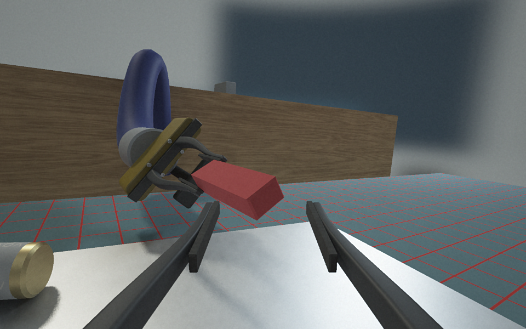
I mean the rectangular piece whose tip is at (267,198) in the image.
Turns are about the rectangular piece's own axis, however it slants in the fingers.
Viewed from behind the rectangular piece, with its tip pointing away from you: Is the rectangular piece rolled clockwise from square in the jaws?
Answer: no
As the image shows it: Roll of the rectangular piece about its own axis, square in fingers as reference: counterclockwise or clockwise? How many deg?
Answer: 19° clockwise
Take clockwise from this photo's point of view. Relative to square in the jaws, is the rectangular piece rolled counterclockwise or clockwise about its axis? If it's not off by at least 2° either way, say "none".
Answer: clockwise
